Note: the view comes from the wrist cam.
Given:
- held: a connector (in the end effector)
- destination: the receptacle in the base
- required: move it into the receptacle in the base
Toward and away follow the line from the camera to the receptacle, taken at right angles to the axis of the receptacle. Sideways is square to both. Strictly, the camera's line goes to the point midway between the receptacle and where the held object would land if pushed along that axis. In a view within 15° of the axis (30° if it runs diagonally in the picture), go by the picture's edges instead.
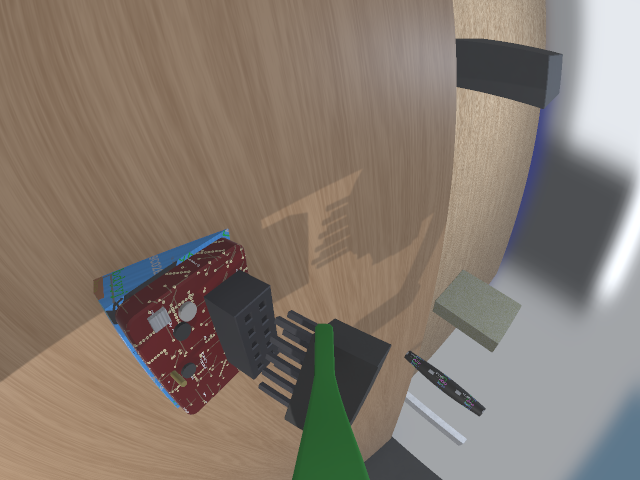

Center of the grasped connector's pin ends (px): (273, 351)
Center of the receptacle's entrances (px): (261, 338)
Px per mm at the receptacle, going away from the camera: 1.2
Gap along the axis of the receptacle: 8.6 mm
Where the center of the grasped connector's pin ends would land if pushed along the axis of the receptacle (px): (257, 340)
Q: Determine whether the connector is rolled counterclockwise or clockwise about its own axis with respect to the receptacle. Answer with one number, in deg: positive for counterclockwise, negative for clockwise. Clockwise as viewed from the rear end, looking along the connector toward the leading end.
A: -26.0
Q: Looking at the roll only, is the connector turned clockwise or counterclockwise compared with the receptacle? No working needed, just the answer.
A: Clockwise
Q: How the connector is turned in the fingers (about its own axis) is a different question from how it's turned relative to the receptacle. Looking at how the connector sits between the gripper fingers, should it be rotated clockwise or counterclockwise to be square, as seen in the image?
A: Counterclockwise
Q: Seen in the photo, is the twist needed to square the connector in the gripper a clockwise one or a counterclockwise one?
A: It's a counterclockwise twist.
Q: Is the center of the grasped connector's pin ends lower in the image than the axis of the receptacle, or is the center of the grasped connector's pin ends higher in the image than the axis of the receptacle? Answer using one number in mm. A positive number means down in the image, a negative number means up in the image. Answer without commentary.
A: +1.9
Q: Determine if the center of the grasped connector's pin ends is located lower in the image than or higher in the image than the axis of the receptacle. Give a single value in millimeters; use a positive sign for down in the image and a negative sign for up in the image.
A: +1.9
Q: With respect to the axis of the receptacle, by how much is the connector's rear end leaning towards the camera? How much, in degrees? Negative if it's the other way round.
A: -2.0
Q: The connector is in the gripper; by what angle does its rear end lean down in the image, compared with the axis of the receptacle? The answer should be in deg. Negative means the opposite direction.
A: +0.9
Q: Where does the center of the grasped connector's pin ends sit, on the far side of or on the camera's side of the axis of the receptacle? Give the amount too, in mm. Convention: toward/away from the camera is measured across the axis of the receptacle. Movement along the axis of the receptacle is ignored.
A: Camera's side, 1.9 mm
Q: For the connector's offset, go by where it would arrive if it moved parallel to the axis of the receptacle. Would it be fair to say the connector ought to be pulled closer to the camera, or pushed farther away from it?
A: pushed
